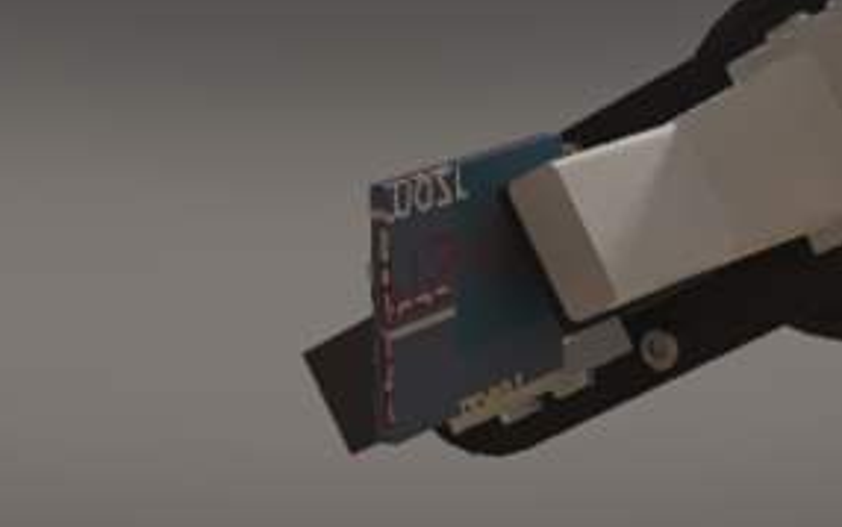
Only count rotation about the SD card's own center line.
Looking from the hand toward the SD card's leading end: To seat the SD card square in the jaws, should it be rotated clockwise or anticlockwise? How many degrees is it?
clockwise, 30°
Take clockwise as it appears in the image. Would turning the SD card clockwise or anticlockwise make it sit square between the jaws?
anticlockwise
